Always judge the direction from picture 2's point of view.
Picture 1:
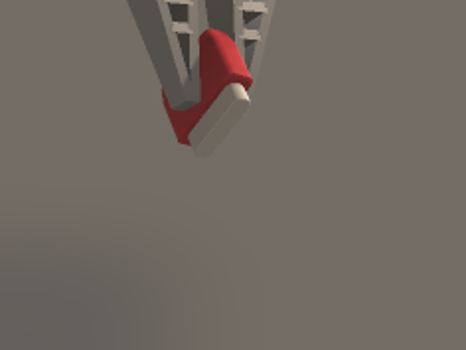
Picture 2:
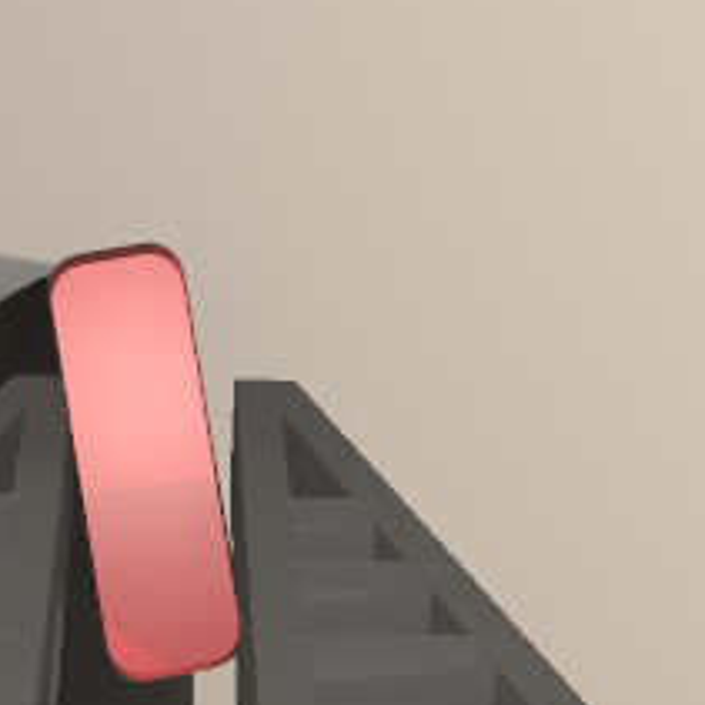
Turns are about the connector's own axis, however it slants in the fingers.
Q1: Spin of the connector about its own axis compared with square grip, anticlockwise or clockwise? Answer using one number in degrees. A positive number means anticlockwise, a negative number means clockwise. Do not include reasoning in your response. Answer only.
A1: 11
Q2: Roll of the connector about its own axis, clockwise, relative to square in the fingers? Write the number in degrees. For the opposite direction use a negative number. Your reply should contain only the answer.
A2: -11
